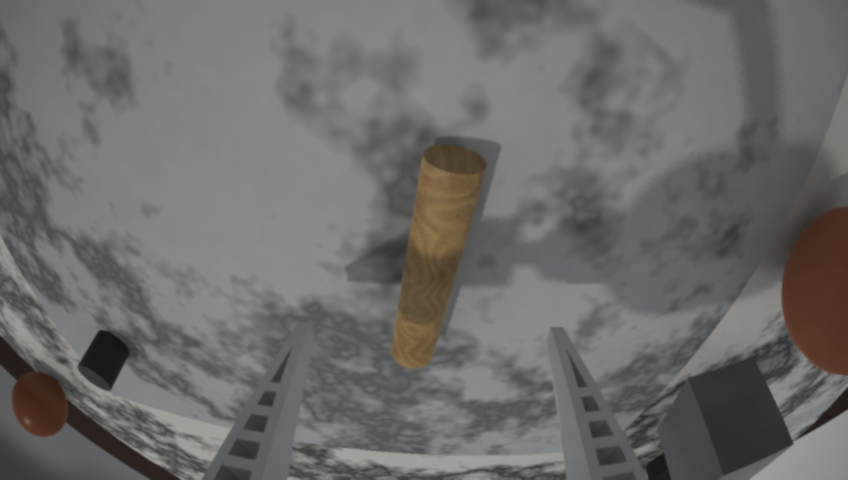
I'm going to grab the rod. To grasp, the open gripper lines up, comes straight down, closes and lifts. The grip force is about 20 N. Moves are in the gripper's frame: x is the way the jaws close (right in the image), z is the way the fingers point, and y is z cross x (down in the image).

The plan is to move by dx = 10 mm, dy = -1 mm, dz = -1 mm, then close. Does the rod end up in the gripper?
No.

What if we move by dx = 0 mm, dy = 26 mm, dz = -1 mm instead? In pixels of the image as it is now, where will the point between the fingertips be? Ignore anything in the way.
(429, 381)

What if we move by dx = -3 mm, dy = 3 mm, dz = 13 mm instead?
(421, 311)
